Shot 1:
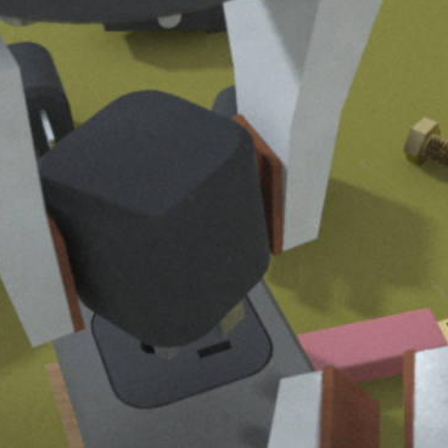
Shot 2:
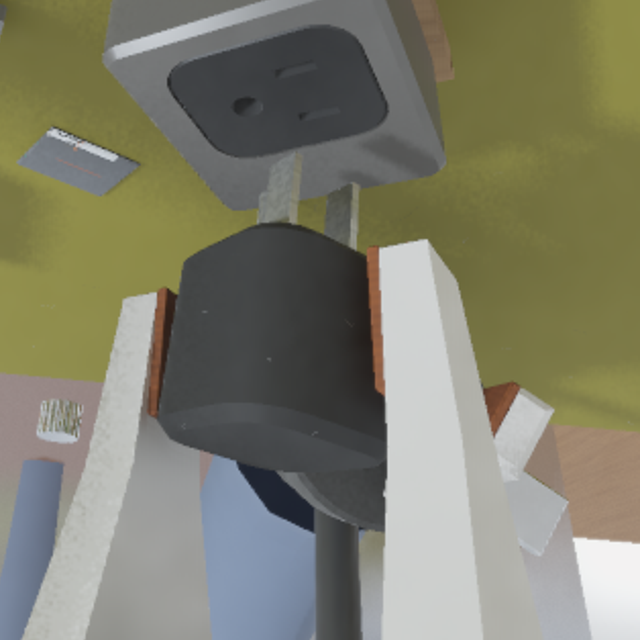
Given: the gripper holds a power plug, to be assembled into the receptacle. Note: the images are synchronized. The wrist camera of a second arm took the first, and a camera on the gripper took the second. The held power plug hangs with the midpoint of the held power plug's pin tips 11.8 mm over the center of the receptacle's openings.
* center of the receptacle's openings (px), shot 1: (180, 334)
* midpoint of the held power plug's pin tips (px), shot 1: (189, 329)
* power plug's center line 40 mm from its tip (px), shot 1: (147, 174)
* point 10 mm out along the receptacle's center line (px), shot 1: (176, 302)
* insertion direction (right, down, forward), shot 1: [0.01, 0.70, 0.71]
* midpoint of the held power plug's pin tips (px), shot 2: (295, 183)
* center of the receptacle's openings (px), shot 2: (278, 99)
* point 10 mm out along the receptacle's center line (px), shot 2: (278, 147)
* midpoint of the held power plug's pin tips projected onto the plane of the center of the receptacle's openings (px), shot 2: (294, 128)
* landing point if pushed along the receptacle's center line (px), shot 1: (193, 367)
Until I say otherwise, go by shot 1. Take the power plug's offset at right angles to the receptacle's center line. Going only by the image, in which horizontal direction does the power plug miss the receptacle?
Rightward
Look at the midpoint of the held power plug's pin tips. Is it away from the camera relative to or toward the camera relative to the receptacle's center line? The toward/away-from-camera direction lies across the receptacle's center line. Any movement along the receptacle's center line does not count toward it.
toward
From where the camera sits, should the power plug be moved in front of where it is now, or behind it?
behind
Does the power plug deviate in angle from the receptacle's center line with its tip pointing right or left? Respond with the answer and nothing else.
right
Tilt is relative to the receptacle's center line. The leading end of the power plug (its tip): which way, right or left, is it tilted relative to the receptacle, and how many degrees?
Right, 5°
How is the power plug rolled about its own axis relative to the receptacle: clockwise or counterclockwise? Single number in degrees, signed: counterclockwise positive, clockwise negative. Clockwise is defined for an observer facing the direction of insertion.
29
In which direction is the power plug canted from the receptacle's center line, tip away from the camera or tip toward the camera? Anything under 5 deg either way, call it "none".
none
